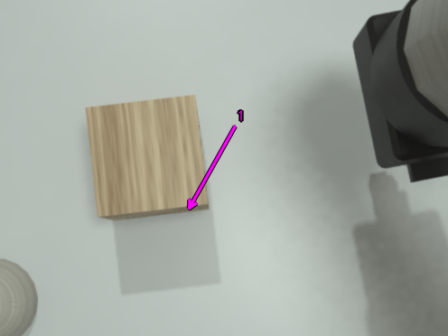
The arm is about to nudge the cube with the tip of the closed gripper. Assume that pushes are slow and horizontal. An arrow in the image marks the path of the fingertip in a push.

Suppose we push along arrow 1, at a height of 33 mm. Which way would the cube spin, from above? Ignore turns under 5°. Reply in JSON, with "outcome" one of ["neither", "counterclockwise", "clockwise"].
{"outcome": "clockwise"}
